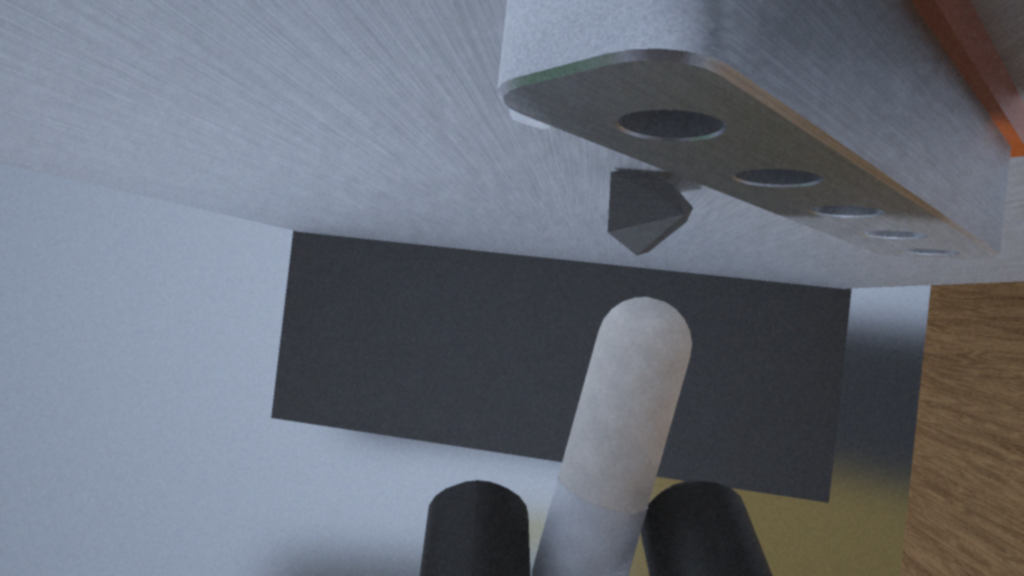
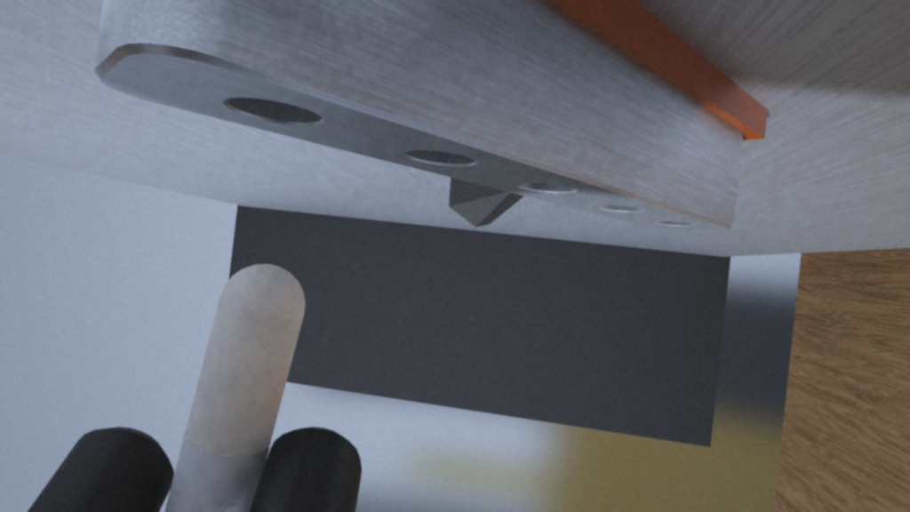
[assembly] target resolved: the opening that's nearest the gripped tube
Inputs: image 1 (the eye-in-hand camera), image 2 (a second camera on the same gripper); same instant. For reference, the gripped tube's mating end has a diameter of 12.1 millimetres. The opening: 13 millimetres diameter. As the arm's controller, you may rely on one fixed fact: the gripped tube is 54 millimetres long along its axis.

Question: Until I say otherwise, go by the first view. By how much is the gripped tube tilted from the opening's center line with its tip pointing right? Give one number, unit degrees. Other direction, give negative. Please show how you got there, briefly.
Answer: Tip at (656, 299)
30 mm back along its center line: (595, 516)
If it were straight, that would be at (630, 527)
The difference has a component of 36.9 px left
At about 7.78 px/mm, that's 36.9 / 7.78 = 4.7 mm
Its tail end leans asin(4.7 / 30) = 9° that way, so its tip points right
Answer: 9

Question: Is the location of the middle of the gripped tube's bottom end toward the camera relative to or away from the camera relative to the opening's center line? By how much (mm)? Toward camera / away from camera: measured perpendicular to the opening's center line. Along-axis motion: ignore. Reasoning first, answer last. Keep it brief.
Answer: The first view: tip at (656, 299), opening at (669, 126)
The second view: tip at (273, 266), opening at (275, 112)
Let g be the gap along the axis, d the offset away from the first view's camera, and s the offset to the right in the first view
s ≈ 0.7 mm
In the first view it looks 21.9 mm out along the axis: 0.96 g + 0.28 d = 21.9
In the second view it looks 2.2 mm across the axis (right is positive): 0.55 d + 0.84 s = 2.2
Solving: g = 22.0 mm, d = 2.9 mm
Answer: away, 2.9 mm

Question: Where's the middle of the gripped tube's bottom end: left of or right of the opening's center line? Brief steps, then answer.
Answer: Tip at (656, 299), opening at (669, 126)
Gap along the axis ≈ 22.0 mm
Pushed straight in, it lands at (674, 133)
Its miss has a component of 5.4 px right
Scale that way ≈ 7.96 px/mm
Offset = 5.4 / 7.96 = 0.7 mm
Answer: right

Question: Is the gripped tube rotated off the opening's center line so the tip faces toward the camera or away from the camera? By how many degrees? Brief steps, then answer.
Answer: If it were straight, the gripped tube would be seen about 89° from end-on
It's seen about 90° from end-on
Its tail end leans 90 - 89 = 1° away from the camera, so its tip points toward the camera
Answer: toward, 1°
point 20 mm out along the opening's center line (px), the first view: (652, 283)
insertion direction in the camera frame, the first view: [0.11, -0.99, 0.01]
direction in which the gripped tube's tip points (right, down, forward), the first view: [0.26, -0.96, -0.04]
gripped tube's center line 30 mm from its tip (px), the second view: (223, 458)
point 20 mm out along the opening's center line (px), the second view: (258, 251)
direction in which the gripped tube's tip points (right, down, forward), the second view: [0.26, -0.96, -0.04]
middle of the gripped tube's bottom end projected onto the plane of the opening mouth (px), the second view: (290, 118)
